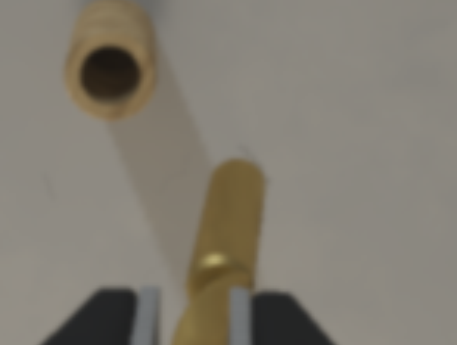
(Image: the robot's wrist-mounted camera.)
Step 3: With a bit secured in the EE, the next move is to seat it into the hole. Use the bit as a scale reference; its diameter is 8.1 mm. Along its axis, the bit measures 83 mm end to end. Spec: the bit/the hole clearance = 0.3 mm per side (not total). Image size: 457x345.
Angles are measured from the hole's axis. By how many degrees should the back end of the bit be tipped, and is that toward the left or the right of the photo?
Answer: 7°, toward the right.

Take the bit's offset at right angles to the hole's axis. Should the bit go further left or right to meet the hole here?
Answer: left

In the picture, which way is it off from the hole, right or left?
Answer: right

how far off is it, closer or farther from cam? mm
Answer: farther, 16.2 mm

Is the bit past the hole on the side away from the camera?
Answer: Yes
